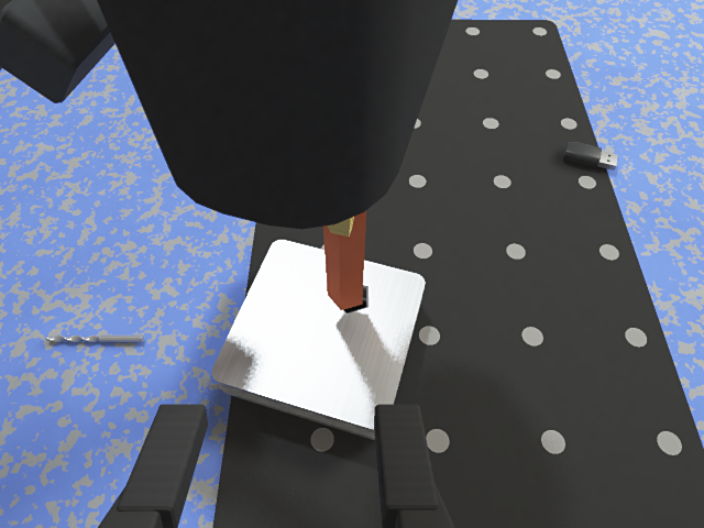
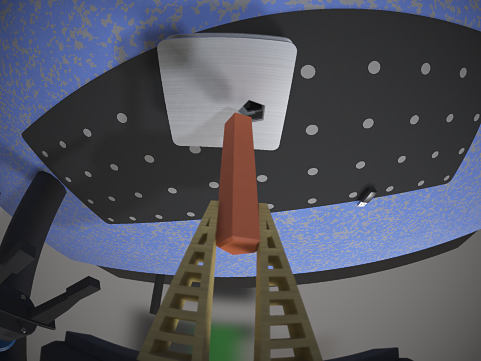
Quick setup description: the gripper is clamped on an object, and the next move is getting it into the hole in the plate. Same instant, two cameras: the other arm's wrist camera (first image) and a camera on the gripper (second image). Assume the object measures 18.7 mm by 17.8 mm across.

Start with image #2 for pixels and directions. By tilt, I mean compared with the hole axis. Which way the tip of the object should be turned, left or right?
It should be turned to the right.

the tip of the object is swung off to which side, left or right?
left

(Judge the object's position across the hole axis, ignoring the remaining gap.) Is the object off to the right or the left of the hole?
It's off to the left.

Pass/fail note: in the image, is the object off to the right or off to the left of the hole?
Off to the left
